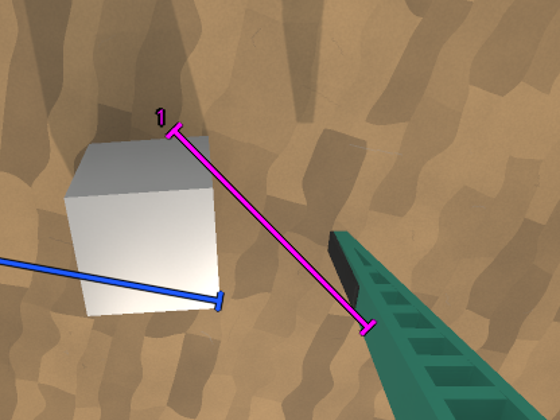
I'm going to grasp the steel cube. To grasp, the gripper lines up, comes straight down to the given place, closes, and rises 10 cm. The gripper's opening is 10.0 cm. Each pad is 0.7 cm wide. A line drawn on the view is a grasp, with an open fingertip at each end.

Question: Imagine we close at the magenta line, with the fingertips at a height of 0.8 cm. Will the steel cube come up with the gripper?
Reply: No
